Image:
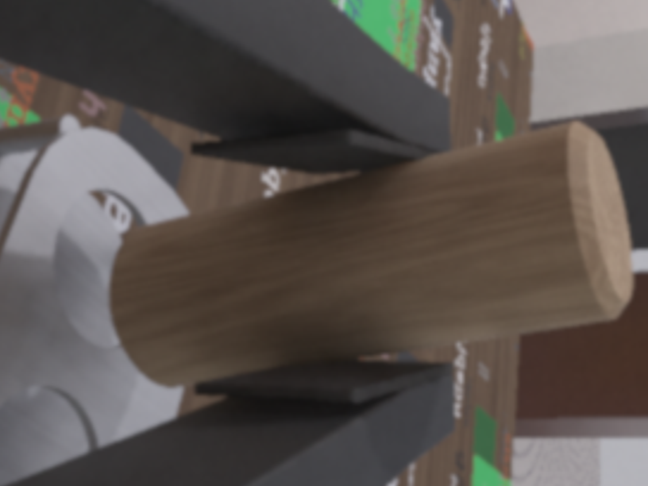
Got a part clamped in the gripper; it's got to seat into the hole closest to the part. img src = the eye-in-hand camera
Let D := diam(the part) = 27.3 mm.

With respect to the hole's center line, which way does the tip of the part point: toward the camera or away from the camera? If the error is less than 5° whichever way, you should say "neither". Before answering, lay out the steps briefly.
If it were straight, the part would be seen about 53° from end-on
It's seen about 54° from end-on
Its tail end leans 54 - 53 = 1° away from the camera, so its tip points toward the camera
Answer: neither

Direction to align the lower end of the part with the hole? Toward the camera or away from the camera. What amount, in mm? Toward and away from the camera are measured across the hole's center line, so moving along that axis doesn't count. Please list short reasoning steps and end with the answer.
Tip at [154, 307], hole at [110, 268]
Gap along the axis ≈ 10.2 mm
Pushed straight in, it lands at [105, 311]
Its miss has a component of 8.0 px toward the camera
Scale that way ≈ 3.83 px/mm
Offset = 8.0 / 3.83 = 2.1 mm
Answer: away, 2.1 mm

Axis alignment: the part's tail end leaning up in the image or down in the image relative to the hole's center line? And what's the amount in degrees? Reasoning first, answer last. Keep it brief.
Tip at [154, 307]
50 mm back along its center line: [432, 252]
If it were straight, that would be at [435, 287]
The difference has a component of 35.5 px up in the image
At about 6.86 px/mm, that's 35.5 / 6.86 = 5.2 mm
Its tail end leans asin(5.2 / 50) = 6° that way, so its tip points down in the image
Answer: up, 6°

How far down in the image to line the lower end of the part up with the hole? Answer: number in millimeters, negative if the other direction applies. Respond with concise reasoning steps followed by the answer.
Tip at [154, 307], hole at [110, 268]
Gap along the axis ≈ 10.2 mm
Pushed straight in, it lands at [105, 311]
Its miss has a component of 41.8 px down in the image
Scale that way ≈ 5.83 px/mm
Offset = 41.8 / 5.83 = 7.2 mm
Answer: -7.2
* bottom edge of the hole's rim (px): [116, 348]
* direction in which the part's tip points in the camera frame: [-0.90, 0.17, 0.40]
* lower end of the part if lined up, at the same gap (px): [159, 264]
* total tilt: 6°
